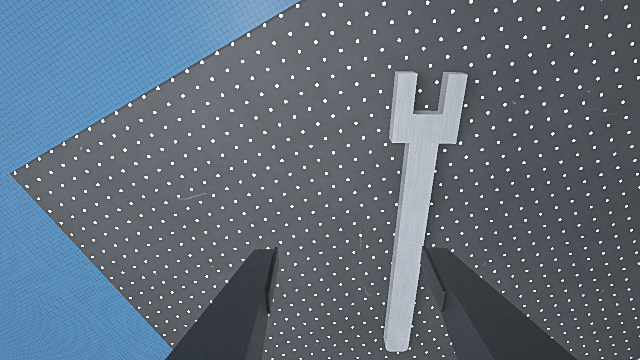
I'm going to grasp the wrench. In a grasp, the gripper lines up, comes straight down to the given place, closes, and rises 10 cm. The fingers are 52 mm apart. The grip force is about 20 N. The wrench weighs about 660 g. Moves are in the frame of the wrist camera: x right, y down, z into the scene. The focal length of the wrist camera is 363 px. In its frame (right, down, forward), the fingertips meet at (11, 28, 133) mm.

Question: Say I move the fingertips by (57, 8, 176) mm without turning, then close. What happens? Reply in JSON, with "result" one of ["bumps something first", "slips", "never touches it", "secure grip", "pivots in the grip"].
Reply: {"result": "secure grip"}
